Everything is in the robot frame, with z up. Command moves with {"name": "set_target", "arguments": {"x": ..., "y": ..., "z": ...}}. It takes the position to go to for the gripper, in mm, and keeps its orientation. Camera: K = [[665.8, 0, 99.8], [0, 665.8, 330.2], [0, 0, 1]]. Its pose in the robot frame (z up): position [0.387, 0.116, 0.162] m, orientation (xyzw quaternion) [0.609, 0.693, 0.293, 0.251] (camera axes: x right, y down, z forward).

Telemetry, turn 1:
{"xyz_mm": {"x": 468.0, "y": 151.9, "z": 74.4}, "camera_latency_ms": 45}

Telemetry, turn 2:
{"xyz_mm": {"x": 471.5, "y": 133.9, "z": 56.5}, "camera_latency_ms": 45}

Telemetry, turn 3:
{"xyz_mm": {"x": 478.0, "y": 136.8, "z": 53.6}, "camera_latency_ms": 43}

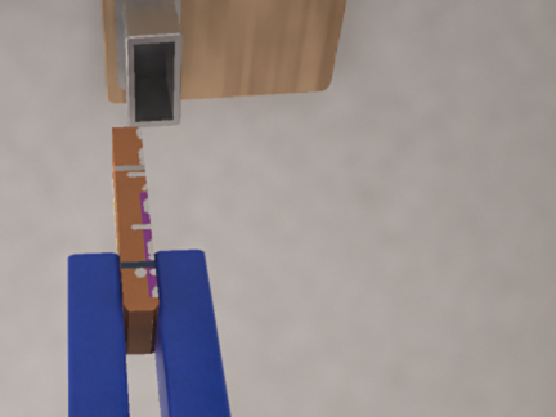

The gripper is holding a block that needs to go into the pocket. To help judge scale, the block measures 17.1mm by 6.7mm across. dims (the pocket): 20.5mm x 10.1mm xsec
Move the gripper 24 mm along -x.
{"name": "set_target", "arguments": {"x": 454.0, "y": 136.8, "z": 53.6}}
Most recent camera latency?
43 ms
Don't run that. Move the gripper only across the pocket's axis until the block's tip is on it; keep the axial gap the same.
{"name": "set_target", "arguments": {"x": 468.2, "y": 143.2, "z": 53.6}}
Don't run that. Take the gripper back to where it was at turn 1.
{"name": "set_target", "arguments": {"x": 468.0, "y": 151.9, "z": 74.4}}
